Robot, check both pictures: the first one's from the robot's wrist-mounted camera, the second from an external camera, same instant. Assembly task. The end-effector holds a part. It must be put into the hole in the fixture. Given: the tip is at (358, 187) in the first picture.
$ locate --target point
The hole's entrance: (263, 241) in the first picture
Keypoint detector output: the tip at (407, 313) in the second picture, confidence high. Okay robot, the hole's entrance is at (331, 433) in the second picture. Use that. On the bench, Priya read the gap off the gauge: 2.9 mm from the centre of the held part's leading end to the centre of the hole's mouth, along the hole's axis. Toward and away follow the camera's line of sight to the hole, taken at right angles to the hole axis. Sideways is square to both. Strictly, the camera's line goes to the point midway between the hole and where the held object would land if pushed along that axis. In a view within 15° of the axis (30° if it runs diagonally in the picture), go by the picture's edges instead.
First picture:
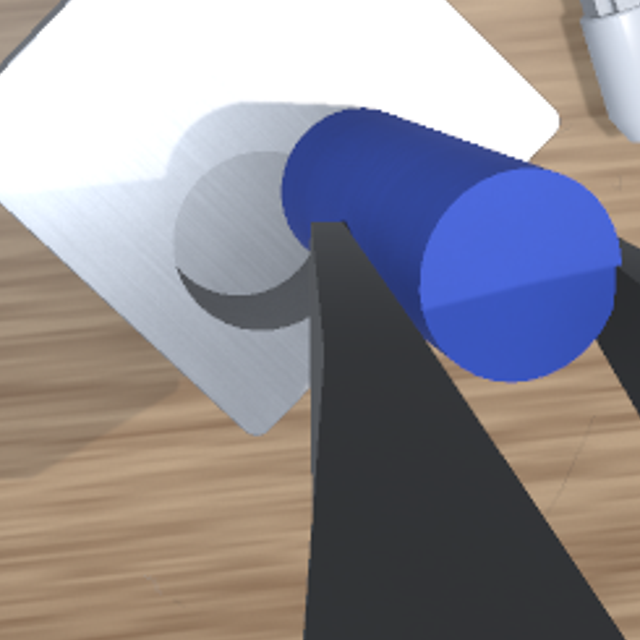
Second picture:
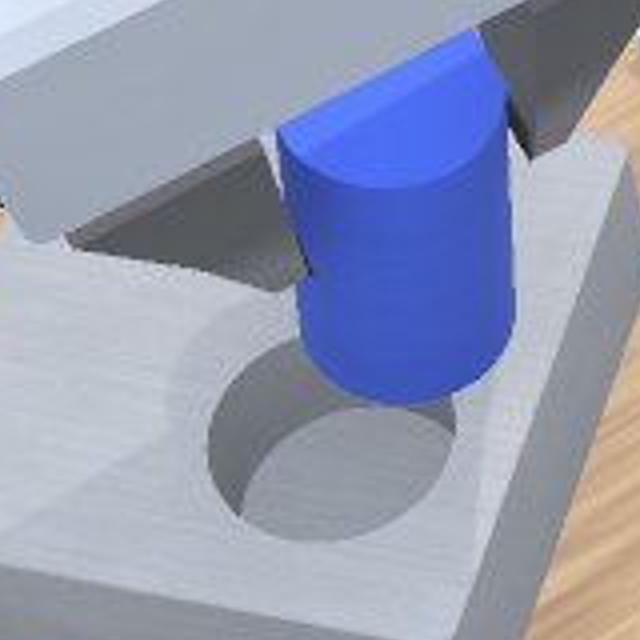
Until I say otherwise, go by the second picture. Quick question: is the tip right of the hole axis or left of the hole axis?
right
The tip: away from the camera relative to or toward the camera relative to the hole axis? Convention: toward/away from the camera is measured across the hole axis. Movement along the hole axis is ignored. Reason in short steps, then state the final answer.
The second picture: tip at (407, 313), hole at (331, 433)
The first picture: tip at (358, 187), hole at (263, 241)
Let g be the gap along the axis, d the offset away from the second picture's camera, and s the offset to the right in the second picture
s ≈ 15.9 mm
In the second picture it looks 12.8 mm out along the axis: 0.51 g + 0.86 d - 0.02 s = 12.8
In the first picture it looks 4.1 mm out along the axis: 0.31 g - 0.61 d + 0.73 s = 4.1
Solving: g = 2.7 mm, d = 13.7 mm
Final answer: away
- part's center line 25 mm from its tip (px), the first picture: (417, 219)
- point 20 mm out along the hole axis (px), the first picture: (287, 268)
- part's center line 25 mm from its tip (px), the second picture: (399, 221)
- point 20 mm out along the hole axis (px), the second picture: (306, 366)
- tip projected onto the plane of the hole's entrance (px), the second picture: (410, 323)
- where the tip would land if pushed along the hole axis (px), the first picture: (353, 184)
